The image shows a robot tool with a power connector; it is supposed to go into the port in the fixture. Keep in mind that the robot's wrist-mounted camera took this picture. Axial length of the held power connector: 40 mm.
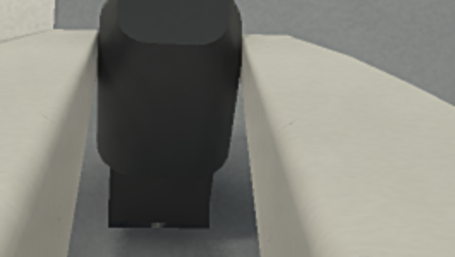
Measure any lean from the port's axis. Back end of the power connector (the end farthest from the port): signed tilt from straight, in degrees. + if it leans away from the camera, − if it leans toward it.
4°
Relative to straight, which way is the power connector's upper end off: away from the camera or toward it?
Its upper end is off away from the camera.
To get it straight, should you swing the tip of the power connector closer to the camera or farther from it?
farther
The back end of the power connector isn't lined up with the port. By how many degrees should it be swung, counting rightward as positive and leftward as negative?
-2°
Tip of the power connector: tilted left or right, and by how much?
Left by 2°
